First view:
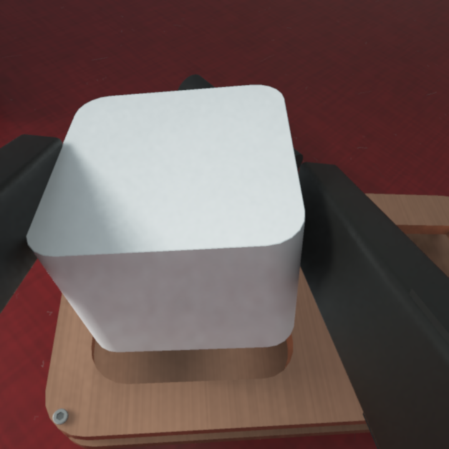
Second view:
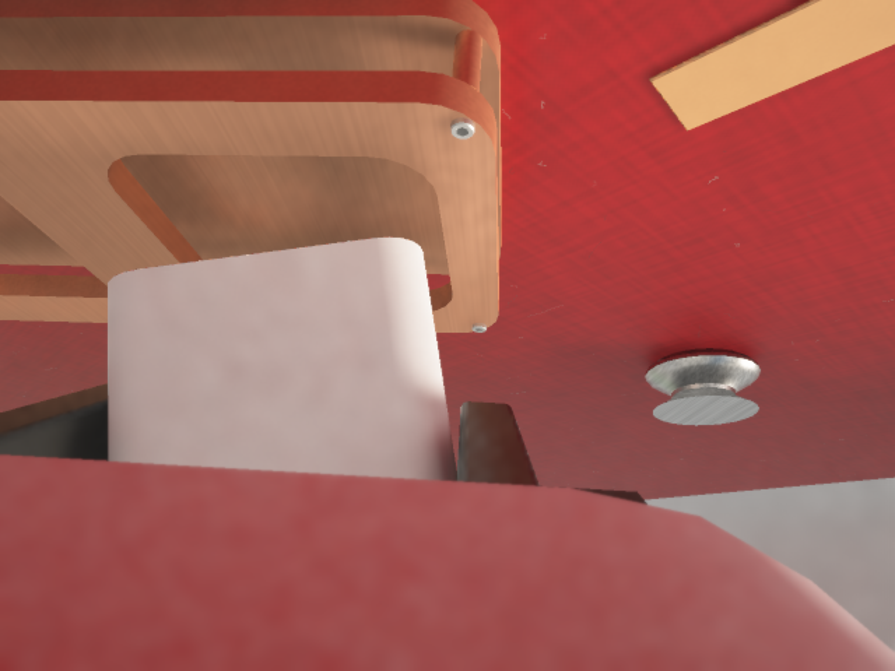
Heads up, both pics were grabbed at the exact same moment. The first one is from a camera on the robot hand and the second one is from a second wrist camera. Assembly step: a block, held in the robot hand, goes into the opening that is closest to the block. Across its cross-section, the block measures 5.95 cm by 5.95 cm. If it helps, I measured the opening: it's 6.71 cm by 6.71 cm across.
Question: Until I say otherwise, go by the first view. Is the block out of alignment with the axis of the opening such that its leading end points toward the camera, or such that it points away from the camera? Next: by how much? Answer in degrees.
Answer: toward, 4°
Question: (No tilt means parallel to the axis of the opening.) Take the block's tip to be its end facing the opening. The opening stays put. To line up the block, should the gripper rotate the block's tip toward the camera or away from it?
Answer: Rotate the tip 4° away from the camera.
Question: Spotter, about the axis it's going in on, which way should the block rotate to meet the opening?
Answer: Counterclockwise
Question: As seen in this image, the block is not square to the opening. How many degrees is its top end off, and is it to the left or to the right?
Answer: 13 degrees, to the left
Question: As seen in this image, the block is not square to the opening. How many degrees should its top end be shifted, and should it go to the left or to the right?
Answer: 13 degrees, to the right
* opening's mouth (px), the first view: [193, 285]
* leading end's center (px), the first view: [196, 263]
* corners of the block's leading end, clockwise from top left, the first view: [122, 204], [278, 195], [297, 346], [89, 353]
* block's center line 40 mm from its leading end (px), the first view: [175, 173]
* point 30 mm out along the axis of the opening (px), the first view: [201, 239]
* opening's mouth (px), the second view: [303, 248]
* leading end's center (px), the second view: [294, 310]
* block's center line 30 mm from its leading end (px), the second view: [306, 441]
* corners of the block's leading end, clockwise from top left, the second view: [89, 275], [421, 231], [428, 333], [205, 365]
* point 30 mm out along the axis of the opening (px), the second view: [282, 368]
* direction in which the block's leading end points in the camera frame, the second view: [-0.16, -0.94, 0.29]
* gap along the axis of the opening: 16 mm
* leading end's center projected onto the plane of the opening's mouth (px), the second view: [304, 248]
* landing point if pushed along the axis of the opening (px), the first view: [192, 286]
